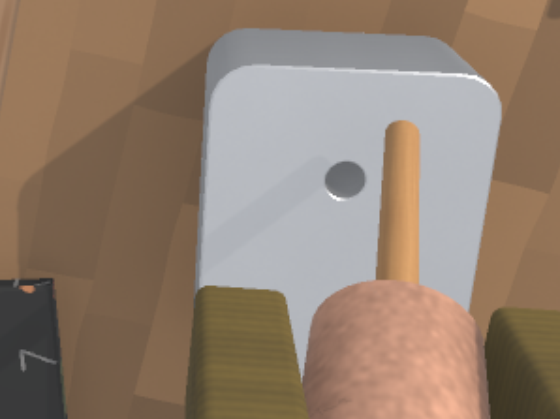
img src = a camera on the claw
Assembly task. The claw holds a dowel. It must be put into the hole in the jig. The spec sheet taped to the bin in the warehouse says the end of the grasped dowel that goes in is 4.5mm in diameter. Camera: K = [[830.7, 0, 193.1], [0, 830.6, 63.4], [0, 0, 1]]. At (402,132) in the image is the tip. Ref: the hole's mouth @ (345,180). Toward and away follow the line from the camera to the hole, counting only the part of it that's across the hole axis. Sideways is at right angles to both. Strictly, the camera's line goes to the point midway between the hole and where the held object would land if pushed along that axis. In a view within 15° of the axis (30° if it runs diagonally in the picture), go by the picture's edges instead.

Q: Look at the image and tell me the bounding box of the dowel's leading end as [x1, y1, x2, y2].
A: [385, 118, 419, 146]

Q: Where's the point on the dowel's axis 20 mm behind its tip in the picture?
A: (398,232)

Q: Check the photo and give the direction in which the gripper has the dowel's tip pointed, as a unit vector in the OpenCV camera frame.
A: [0.23, -0.50, 0.84]

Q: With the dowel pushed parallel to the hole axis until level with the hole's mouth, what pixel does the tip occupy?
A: (392,117)

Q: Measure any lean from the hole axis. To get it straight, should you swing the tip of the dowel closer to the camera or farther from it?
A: farther

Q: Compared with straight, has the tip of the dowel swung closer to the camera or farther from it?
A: closer

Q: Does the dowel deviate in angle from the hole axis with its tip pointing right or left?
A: Right

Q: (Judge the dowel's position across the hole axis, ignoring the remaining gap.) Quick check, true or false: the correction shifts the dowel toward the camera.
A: False

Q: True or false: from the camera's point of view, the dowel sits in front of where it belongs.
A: True
